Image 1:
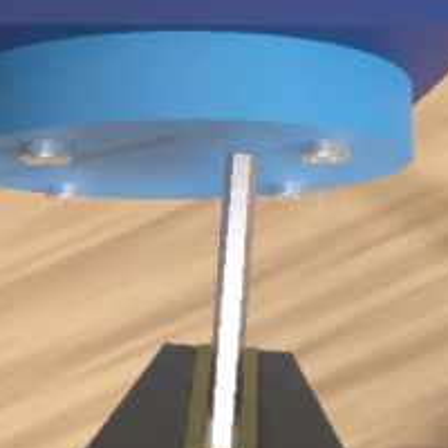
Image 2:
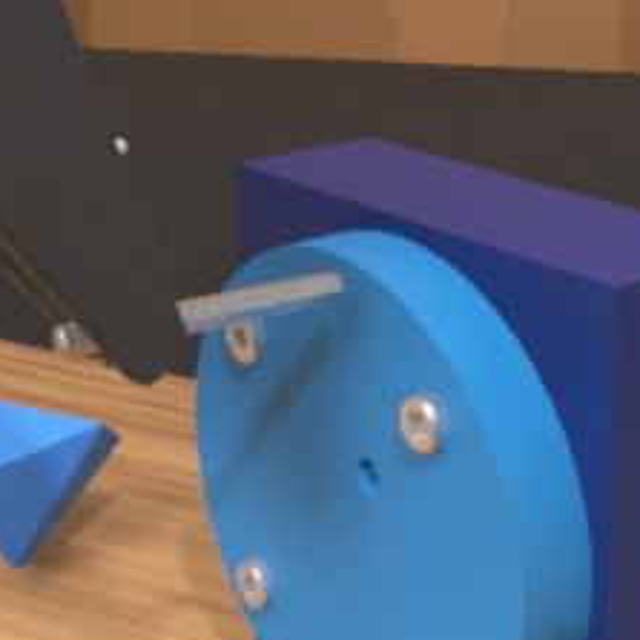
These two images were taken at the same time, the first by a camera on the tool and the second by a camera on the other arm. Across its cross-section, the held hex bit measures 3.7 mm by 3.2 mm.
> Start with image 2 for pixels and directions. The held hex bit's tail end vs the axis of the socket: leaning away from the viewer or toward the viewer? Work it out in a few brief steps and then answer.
If it were straight, the held hex bit would be seen about 56° from end-on
It's seen about 60° from end-on
Its tail end leans 60 - 56 = 4° away from the viewer, so its leading end points toward the viewer
Answer: away
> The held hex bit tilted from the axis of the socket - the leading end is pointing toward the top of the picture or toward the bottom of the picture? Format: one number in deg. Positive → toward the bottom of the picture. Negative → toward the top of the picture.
3
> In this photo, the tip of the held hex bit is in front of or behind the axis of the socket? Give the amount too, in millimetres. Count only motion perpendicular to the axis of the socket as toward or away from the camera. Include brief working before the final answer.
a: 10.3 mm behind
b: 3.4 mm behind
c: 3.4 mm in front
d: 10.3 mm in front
Image 2: leading end at (336, 286), socket at (367, 476)
Image 1: leading end at (242, 154), socket at (228, 159)
Let g be the gap along the axis, d the offset away from image 2's camera, and s the offset downward in image 2
s ≈ -21.3 mm
In image 2 it looks -3.5 mm out along the axis: 0.83 g + 0.55 d + 0.04 s = -3.5
In image 1 it looks 1.5 mm across the axis (right is positive): -0.93 d + 0.38 s = 1.5
Solving: g = 3.6 mm, d = -10.3 mm
Answer: d
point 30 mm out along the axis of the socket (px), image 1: (233, 386)
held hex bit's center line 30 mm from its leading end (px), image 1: (222, 426)
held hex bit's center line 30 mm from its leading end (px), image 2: (84, 338)
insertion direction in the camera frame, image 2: [0.82, -0.17, 0.54]
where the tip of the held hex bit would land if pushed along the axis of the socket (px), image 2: (362, 280)
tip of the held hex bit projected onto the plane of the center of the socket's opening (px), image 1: (241, 122)
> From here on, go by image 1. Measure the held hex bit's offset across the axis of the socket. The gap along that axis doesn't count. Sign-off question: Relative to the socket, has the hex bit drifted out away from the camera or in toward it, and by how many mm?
In toward the camera, 23.6 mm
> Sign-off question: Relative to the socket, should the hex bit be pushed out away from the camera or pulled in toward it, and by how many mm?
Out away from the camera, 23.6 mm
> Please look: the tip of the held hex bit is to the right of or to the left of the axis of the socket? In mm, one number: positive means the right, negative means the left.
1.7
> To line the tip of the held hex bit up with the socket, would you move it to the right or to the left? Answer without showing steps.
left
